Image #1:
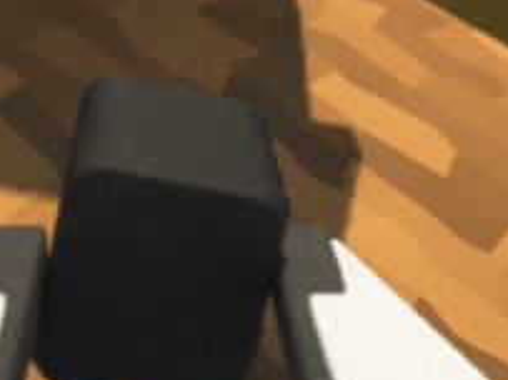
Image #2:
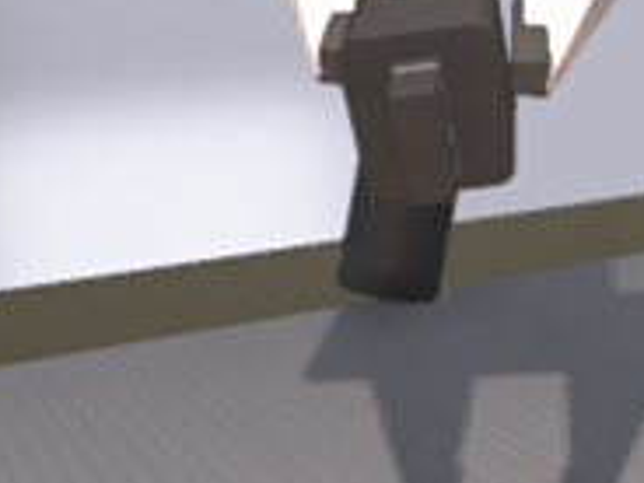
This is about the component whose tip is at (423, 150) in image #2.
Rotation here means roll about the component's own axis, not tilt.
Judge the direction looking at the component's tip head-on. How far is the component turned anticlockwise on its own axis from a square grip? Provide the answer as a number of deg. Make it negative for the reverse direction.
12
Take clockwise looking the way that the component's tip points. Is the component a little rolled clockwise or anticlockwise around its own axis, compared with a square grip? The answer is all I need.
clockwise
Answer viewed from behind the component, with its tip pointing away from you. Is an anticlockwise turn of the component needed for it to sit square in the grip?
yes
